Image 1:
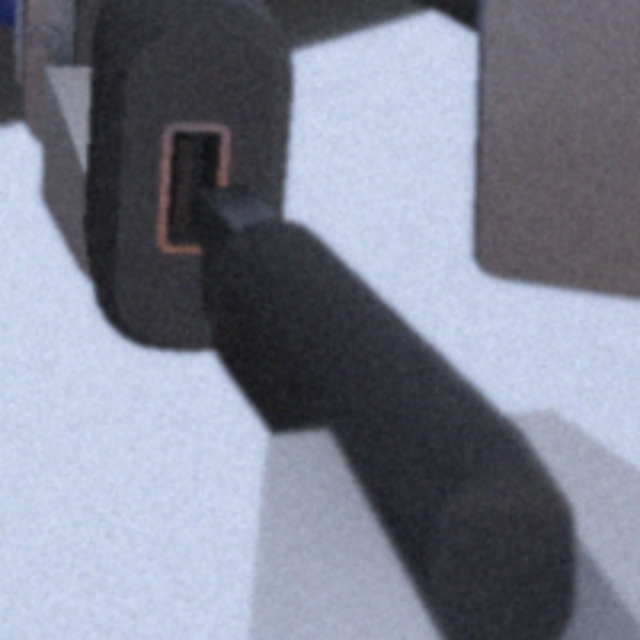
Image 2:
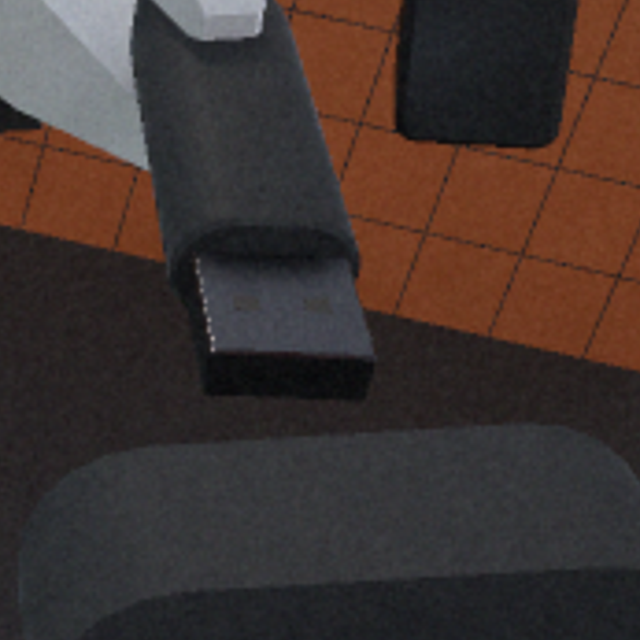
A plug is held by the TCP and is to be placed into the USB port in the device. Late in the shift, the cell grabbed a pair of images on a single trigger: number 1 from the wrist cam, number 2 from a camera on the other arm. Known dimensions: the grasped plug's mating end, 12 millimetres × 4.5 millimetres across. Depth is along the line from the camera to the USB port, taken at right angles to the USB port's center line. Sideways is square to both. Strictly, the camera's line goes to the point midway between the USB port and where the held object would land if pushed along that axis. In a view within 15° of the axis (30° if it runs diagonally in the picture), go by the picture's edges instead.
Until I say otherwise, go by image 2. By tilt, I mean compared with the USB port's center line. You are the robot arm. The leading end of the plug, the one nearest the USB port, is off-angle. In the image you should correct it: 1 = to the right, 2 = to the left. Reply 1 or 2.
1
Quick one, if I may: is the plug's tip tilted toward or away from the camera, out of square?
Away
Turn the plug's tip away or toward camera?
toward
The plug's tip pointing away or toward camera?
away
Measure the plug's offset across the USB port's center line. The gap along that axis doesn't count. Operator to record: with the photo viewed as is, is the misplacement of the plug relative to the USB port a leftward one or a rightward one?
Rightward
